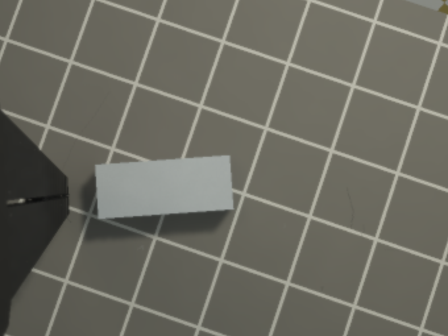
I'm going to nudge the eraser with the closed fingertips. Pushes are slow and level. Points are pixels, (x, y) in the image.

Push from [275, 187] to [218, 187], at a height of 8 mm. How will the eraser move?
It slides along with almost no turn.
